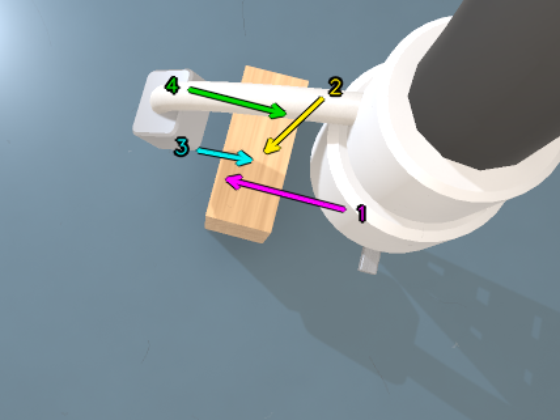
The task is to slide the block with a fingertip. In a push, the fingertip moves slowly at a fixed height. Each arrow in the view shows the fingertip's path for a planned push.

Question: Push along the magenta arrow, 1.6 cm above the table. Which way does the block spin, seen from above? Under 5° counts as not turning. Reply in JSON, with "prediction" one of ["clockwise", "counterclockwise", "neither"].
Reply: {"prediction": "clockwise"}
